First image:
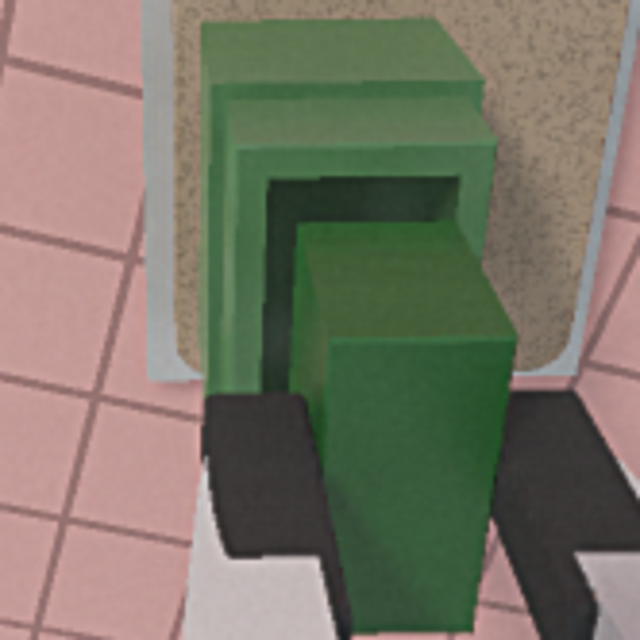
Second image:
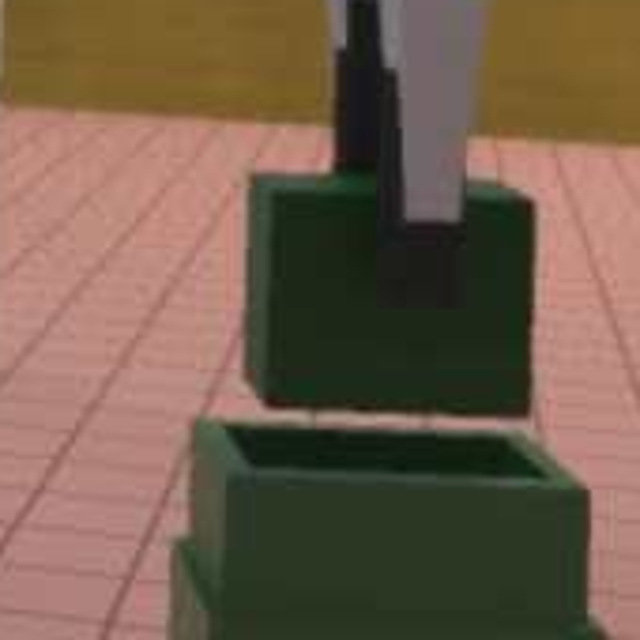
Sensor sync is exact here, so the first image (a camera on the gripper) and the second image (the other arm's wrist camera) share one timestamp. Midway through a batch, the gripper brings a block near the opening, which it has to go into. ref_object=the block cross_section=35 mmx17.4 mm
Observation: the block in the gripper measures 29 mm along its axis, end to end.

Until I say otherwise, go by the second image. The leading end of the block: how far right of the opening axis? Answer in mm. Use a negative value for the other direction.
0
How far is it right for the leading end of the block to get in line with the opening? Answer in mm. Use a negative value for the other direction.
0
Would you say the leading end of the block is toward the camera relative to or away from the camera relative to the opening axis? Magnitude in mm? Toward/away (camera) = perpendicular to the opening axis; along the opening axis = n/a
0 mm
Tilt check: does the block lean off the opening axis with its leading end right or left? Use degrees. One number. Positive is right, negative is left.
0
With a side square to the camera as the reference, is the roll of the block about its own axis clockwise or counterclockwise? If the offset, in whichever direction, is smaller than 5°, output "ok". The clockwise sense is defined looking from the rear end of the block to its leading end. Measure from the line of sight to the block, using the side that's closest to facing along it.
counterclockwise
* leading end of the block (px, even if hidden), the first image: (364, 362)
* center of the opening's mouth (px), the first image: (352, 334)
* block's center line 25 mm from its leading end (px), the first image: (399, 476)
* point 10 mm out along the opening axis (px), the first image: (364, 372)
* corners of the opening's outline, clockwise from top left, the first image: (267, 177), (461, 175), (426, 470), (257, 473)
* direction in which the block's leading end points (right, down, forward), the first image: [-0.01, -0.54, 0.84]
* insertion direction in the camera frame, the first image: [-0.01, -0.54, 0.84]
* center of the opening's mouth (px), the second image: (381, 451)
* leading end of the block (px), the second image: (382, 399)
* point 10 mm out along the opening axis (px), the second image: (383, 378)
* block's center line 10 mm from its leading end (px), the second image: (384, 325)
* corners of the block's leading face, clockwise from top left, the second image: (245, 380), (491, 389), (526, 419), (267, 409)
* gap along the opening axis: 7 mm
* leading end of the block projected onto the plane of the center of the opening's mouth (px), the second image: (380, 452)
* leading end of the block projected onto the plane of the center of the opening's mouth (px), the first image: (356, 335)
